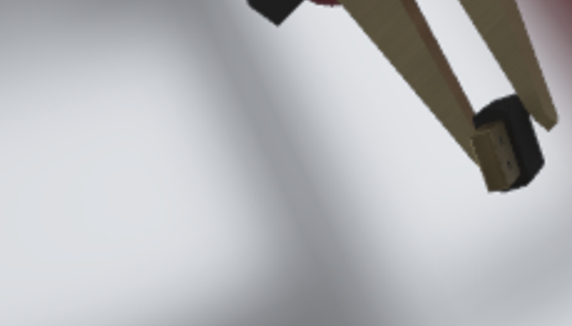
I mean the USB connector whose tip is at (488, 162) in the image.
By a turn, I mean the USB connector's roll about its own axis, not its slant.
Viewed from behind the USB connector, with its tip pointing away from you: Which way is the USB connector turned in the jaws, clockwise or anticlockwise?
Anticlockwise
